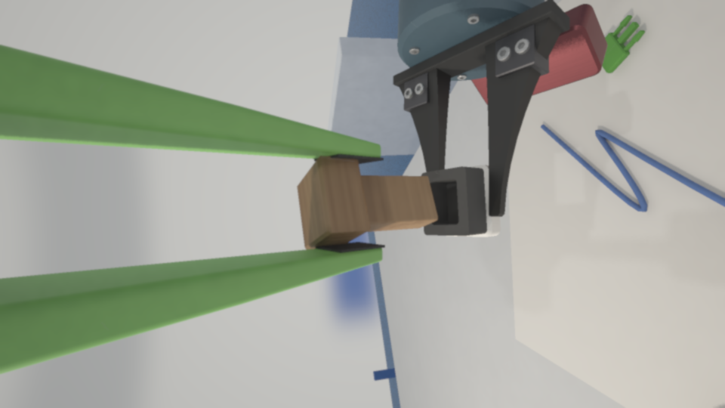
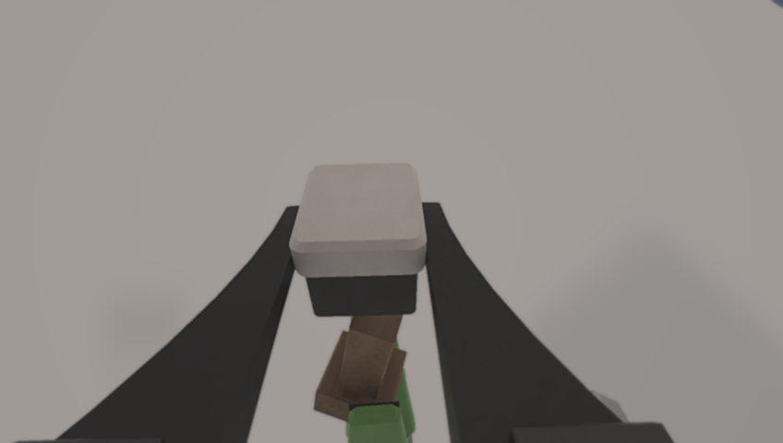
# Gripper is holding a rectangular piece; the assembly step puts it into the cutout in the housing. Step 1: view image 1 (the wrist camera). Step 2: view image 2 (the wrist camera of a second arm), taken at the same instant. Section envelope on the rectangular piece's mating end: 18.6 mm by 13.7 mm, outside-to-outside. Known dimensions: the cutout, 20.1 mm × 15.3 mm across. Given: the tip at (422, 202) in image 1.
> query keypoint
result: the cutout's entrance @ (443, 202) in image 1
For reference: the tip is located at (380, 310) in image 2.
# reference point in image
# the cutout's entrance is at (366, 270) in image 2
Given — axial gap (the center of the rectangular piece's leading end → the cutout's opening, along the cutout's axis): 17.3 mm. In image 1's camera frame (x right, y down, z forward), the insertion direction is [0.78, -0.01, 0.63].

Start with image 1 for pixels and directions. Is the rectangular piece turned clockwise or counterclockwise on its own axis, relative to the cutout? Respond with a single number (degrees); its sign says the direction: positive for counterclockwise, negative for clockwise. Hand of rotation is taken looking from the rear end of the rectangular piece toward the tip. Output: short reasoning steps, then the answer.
Across its tip, its midline runs from (418, 181) to (427, 224)
Matched to the cutout, that would run from (421, 180) to (424, 225)
So it's rolled about 16° counterclockwise
So: 16
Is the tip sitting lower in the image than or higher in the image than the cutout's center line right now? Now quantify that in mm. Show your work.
Tip at (422, 202), cutout at (443, 202)
Gap along the axis ≈ 17.3 mm
Pushed straight in, it lands at (449, 202)
Its miss has a component of 0.2 px toward the top of the picture
Scale that way ≈ 2.25 px/mm
Offset = 0.2 / 2.25 = 0.1 mm
So: 0.1 mm higher
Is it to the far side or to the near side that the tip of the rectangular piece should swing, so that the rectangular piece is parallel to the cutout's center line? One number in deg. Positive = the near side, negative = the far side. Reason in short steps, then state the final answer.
Tip at (422, 202)
30 mm back along its center line: (357, 204)
If it were straight, that would be at (366, 203)
The difference has a component of 10.3 px to the far side
At about 1.73 px/mm, that's 10.3 / 1.73 = 6.0 mm
Its rear end leans asin(6.0 / 30) = 12° that way, so its tip points to the near side
So: -12
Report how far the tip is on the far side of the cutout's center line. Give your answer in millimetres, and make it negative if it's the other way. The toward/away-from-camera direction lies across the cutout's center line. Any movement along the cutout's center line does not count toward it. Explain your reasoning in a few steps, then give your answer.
Image 1: tip at (422, 202), cutout at (443, 202)
Image 2: tip at (380, 310), cutout at (366, 270)
Let g be the gap along the axis, d the offset away from image 1's camera, and s the offset downward in image 1
s ≈ -0.1 mm
In image 1 it looks 8.2 mm out along the axis: 0.61 g + 0.79 d = 8.2
In image 2 it looks 3.1 mm across the axis (right is positive): -1.0 d + 0.05 s = 3.1
Solving: g = 17.5 mm, d = -3.1 mm
So: -3.1
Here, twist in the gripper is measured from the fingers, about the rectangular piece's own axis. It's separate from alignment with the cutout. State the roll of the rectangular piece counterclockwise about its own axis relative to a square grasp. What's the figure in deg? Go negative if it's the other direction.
18
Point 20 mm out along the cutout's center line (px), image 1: (412, 203)
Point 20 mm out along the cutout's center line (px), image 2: (370, 316)
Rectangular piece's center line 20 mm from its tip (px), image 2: (370, 348)
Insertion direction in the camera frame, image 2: [-0.02, -0.77, -0.64]
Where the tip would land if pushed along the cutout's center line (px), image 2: (378, 270)
